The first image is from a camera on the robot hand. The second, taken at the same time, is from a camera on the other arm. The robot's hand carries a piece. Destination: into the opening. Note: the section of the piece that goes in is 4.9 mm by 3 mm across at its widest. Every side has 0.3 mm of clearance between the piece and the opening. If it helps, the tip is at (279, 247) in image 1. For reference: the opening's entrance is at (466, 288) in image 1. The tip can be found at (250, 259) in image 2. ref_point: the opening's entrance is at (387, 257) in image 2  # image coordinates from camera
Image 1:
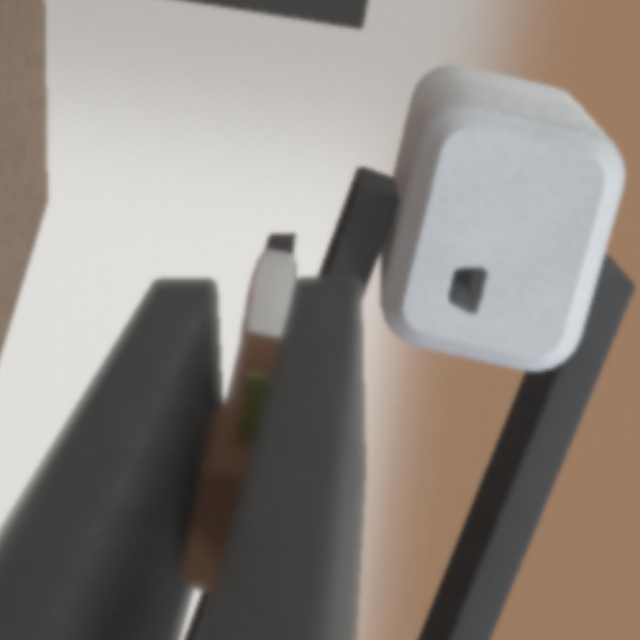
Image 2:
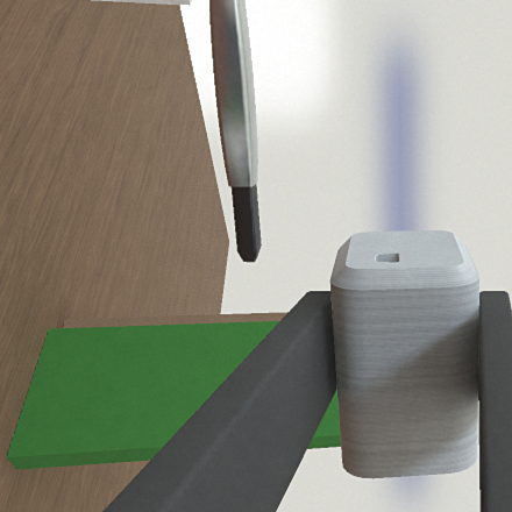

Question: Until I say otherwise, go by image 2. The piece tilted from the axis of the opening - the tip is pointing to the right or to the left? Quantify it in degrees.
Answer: 1° left
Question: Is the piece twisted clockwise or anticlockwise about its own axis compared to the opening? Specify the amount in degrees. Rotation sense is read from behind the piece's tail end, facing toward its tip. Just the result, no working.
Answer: 1° anticlockwise
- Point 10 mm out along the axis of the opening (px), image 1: (472, 315)
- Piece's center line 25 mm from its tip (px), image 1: (267, 315)
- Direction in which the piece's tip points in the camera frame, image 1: [-0.04, -0.28, 0.96]
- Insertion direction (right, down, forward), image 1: [-0.02, -0.27, 0.96]
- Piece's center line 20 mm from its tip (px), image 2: (238, 126)
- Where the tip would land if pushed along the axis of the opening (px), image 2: (250, 261)
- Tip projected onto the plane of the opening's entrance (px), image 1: (279, 247)
